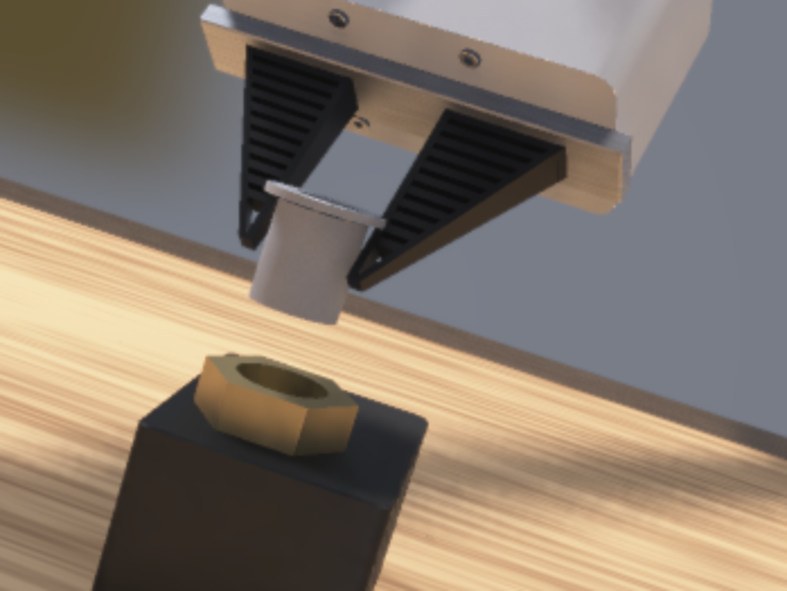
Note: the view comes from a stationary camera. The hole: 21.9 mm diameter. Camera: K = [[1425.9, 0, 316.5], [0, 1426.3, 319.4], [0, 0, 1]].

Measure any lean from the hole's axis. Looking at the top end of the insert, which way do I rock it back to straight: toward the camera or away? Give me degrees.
Toward the camera, 4°
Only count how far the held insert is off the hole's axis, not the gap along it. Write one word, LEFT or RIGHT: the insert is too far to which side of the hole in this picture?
LEFT
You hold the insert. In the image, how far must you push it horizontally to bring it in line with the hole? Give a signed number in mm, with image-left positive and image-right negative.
-2 mm
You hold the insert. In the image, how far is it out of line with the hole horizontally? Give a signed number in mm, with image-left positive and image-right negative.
+2 mm
